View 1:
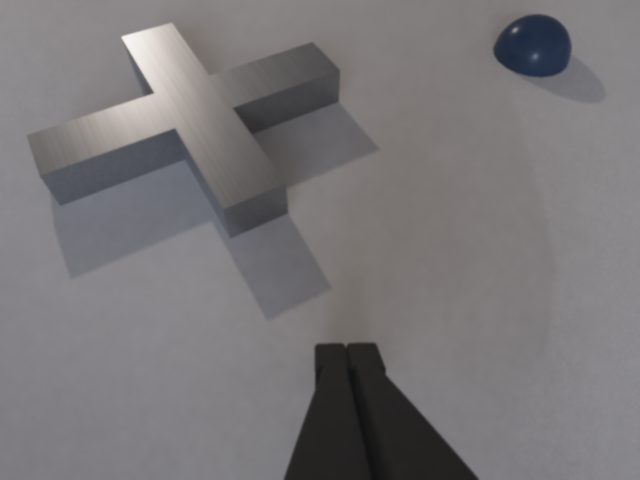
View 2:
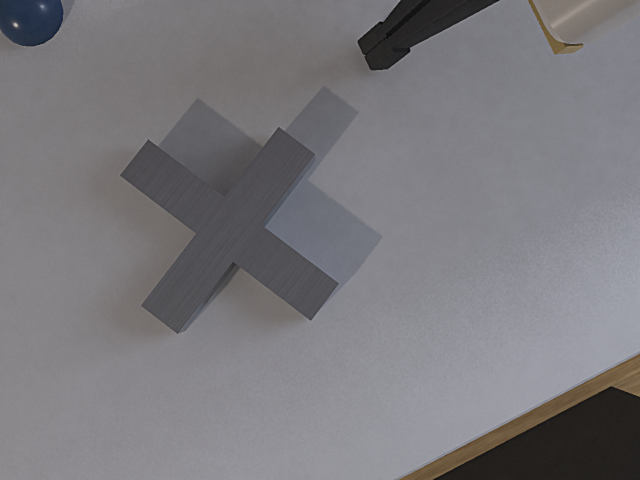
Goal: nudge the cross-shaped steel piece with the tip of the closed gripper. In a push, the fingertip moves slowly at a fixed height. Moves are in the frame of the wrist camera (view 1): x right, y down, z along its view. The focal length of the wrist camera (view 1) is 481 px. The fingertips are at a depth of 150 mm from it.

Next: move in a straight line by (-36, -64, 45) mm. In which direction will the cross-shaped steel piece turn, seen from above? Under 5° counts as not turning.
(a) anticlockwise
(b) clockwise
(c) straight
c
